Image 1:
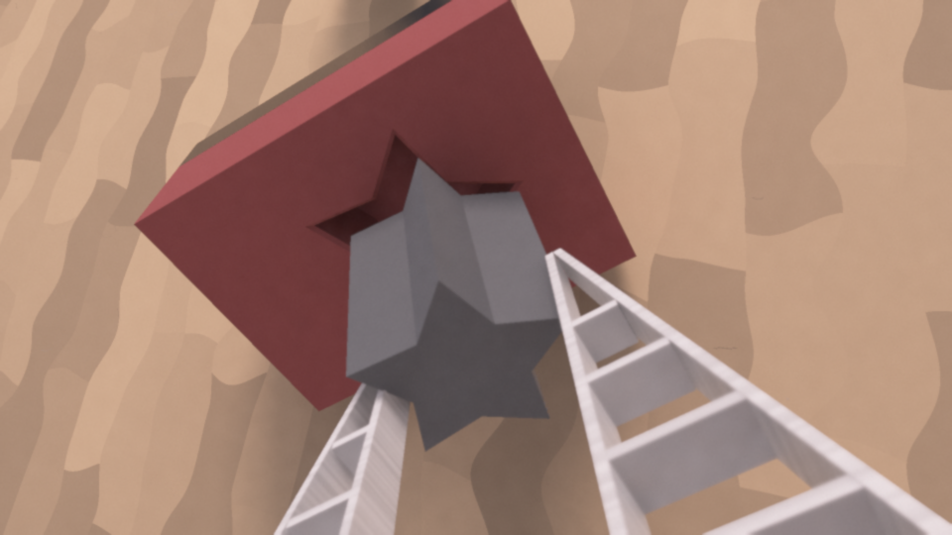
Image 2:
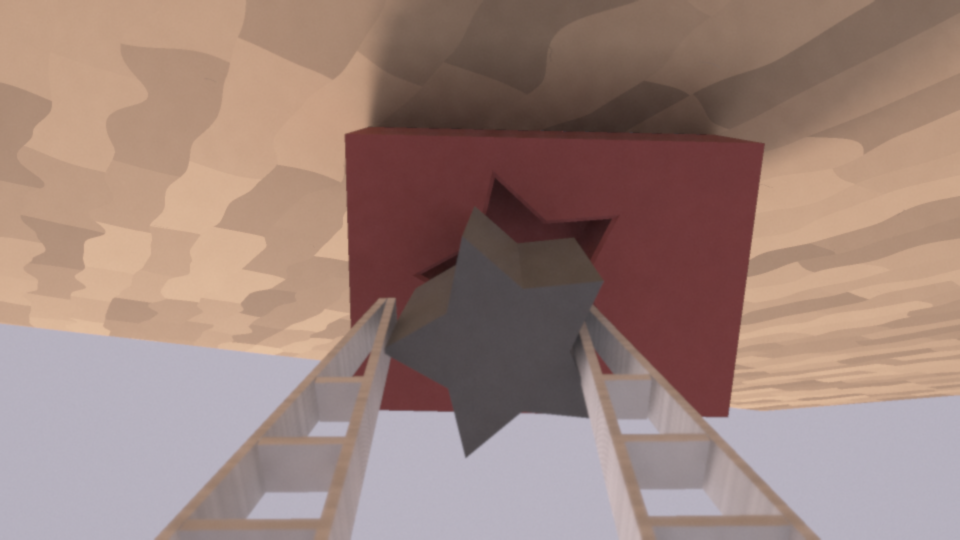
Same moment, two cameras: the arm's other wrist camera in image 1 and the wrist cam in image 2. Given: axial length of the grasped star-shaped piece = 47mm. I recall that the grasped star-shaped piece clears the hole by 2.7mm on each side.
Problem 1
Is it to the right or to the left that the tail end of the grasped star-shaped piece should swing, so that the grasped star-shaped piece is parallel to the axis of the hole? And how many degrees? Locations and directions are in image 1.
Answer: 3 degrees left
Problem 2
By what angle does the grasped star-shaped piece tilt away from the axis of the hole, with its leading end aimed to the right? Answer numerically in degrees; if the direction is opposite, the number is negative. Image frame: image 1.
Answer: -3
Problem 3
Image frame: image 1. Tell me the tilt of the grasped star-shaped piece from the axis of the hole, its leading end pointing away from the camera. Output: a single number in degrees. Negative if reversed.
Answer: -2
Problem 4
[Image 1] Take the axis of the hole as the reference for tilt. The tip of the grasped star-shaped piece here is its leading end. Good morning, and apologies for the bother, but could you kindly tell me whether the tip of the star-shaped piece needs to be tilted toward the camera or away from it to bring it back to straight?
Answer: Away
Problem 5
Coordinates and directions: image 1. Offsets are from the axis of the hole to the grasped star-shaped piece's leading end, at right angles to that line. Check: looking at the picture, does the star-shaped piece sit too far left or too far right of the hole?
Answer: Too far right
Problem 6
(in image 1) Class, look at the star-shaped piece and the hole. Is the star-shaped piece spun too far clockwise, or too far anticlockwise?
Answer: anticlockwise
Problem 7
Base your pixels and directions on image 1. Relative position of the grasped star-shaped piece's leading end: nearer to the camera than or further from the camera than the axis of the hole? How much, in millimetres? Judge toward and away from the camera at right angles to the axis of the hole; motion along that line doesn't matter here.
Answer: 3.4 mm nearer
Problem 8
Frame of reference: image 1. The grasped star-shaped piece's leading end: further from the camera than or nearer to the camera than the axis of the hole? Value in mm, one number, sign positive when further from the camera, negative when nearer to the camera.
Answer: -3.4
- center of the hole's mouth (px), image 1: x=421, y=234
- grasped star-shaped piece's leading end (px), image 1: x=441, y=237
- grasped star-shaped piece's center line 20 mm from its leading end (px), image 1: x=451, y=285
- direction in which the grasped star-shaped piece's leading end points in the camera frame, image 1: [-0.14, -0.55, 0.82]
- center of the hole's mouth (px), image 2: x=524, y=277
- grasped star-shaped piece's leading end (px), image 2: x=502, y=288
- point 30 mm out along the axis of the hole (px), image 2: x=533, y=317
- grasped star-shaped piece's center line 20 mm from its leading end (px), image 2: x=502, y=310
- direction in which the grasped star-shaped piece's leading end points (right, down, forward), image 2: [0.04, -0.20, 0.98]
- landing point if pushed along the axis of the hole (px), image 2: x=501, y=279
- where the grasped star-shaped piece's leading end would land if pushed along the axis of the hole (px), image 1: x=440, y=221
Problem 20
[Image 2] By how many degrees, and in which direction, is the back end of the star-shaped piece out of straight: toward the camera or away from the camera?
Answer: 4°, toward the camera
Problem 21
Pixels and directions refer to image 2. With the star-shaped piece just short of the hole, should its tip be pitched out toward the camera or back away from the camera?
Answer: Out toward the camera
